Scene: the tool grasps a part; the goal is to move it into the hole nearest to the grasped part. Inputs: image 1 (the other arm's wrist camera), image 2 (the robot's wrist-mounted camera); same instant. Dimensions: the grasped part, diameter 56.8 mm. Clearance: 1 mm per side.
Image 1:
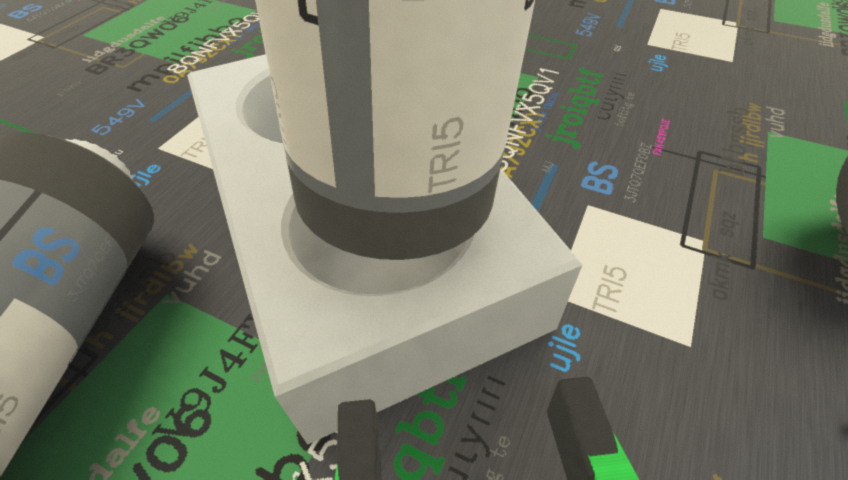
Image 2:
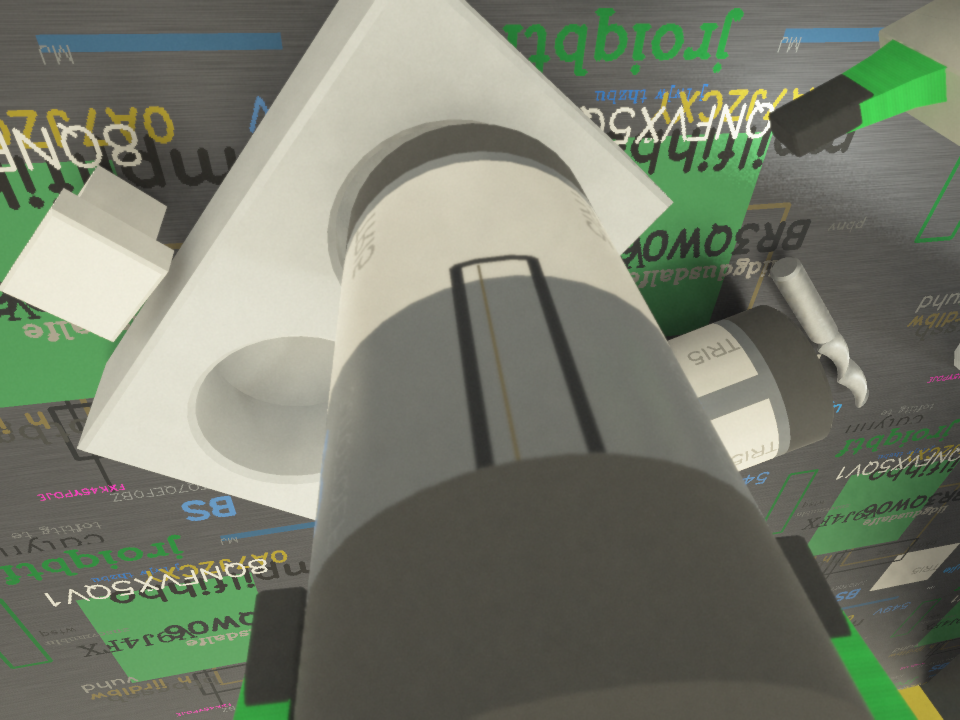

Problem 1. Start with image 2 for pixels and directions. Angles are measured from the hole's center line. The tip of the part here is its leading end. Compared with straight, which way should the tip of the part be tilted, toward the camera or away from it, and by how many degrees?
Toward the camera, 3°
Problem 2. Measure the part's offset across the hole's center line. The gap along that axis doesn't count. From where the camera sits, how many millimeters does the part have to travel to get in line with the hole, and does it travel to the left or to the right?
4 mm, to the left
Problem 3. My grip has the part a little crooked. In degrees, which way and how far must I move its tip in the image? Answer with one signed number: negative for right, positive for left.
5°
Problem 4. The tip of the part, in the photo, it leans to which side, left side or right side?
right
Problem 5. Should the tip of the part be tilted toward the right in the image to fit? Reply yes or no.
no
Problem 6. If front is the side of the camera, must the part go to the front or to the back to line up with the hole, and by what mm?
To the back, 7 mm.
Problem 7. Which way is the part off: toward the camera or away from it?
Toward the camera, 7 mm.
